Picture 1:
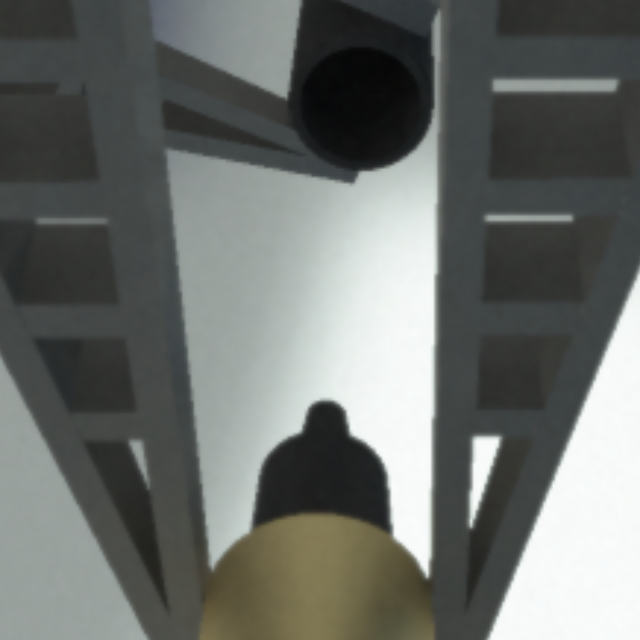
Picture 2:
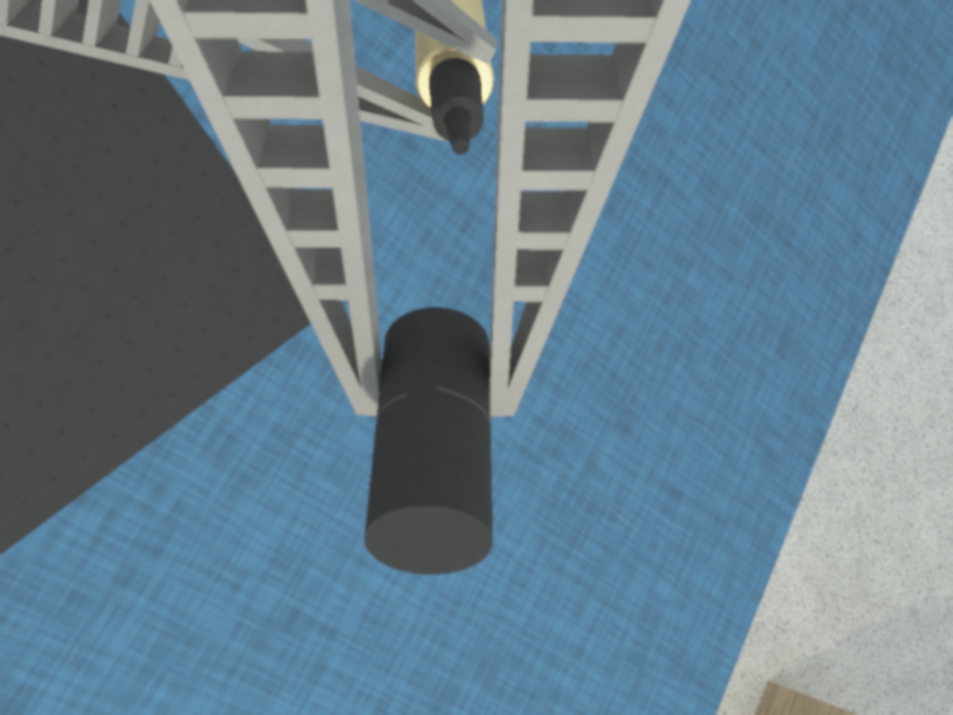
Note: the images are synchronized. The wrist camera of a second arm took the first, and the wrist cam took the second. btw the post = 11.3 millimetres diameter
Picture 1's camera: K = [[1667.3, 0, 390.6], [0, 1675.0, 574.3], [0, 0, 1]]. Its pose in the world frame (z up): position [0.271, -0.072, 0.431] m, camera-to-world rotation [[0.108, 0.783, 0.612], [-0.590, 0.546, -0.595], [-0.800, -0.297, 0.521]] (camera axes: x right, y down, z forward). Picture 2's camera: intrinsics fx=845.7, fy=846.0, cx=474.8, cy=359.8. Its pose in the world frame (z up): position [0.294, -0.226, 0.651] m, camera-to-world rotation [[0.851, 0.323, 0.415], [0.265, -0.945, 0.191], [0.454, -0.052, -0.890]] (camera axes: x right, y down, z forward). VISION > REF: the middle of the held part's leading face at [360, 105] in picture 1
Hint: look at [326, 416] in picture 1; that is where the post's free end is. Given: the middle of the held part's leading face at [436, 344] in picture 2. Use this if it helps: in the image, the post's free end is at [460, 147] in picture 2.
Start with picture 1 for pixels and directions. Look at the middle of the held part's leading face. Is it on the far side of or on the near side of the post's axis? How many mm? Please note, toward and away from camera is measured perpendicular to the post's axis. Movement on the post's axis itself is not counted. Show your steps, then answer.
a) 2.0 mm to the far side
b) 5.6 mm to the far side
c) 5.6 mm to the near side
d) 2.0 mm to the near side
Picture 1: leading end at [360, 105], post at [326, 416]
Picture 2: leading end at [436, 344], post at [460, 147]
Let g be the gap along the axis, d the offset away from picture 1's camera, and s the offset to the right in picture 1
s ≈ 2.4 mm
In picture 1 it looks 32.5 mm out along the axis: 0.54 g - 0.84 d + 0.01 s = 32.5
In picture 2 it looks 27.5 mm out along the axis: 0.54 g + 0.38 d + 0.75 s = 27.5
Solving: g = 51.5 mm, d = -5.6 mm
So: c
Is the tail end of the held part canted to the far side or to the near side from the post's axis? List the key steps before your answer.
Leading end at [360, 105]
20 mm back along its center line: [365, 26]
If it were straight, that would be at [361, 36]
The difference has a component of 9.5 px to the near side
At about 8.7 px/mm, that's 9.5 / 8.7 = 1.1 mm
Its tail end leans asin(1.1 / 20) = 3° that way, so its leading end points to the far side
So: Near side
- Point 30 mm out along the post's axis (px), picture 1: [333, 248]
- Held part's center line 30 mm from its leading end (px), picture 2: [429, 519]
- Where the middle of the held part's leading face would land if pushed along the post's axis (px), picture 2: [428, 148]
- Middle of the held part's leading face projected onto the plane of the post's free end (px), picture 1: [357, 360]
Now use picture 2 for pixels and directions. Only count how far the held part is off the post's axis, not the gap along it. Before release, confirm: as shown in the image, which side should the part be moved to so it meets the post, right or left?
Right
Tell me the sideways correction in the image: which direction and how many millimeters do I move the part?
Right, 6.0 mm
